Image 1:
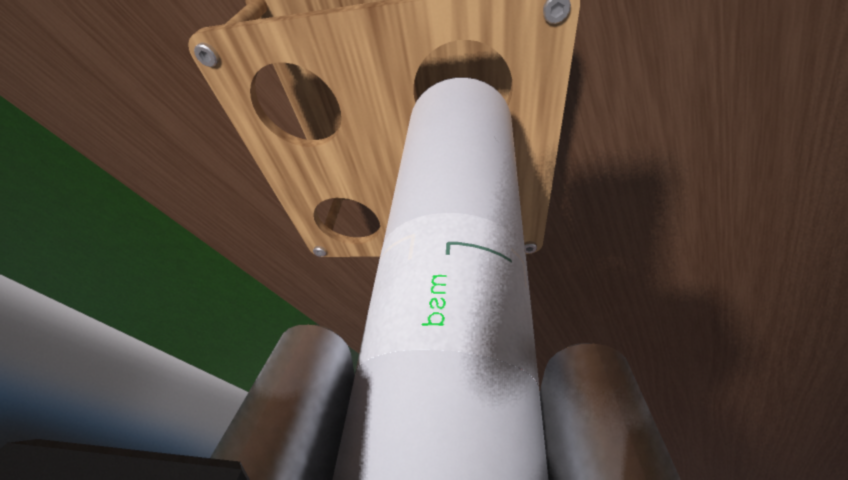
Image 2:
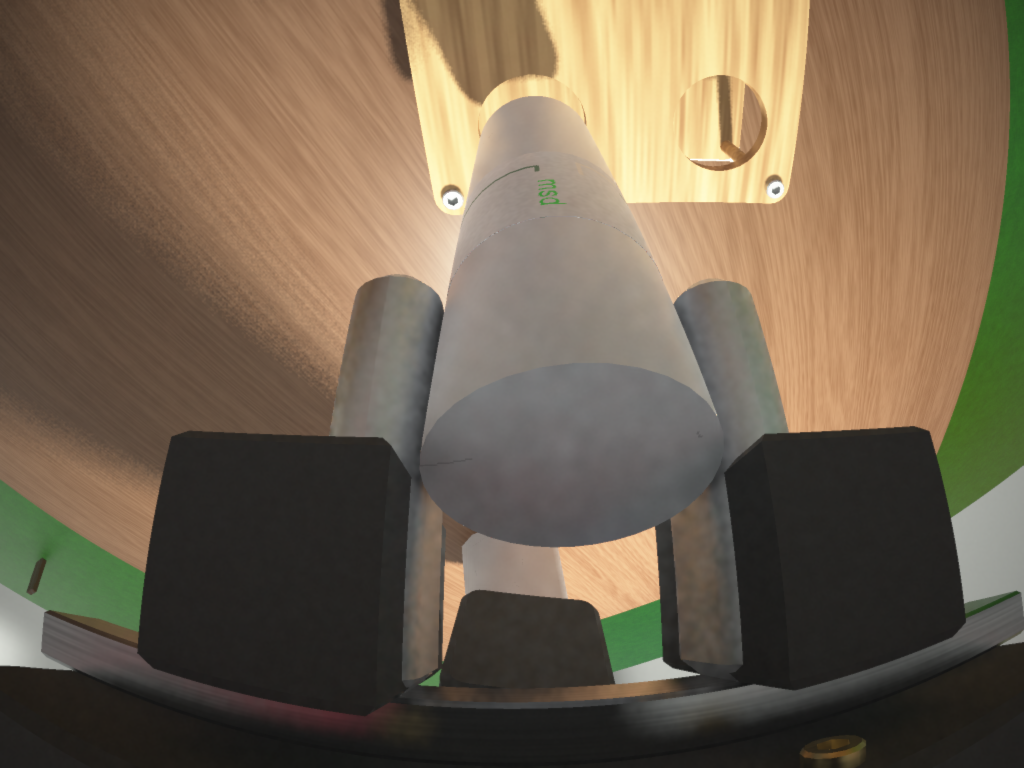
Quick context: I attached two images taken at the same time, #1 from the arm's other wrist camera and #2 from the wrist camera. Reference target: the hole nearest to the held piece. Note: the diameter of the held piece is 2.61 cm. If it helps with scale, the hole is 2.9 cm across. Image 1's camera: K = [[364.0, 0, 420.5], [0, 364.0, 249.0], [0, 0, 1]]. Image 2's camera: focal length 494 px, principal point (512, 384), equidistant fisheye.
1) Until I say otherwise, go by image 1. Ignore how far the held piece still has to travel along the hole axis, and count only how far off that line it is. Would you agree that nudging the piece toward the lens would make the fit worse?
Yes
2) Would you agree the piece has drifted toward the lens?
Yes
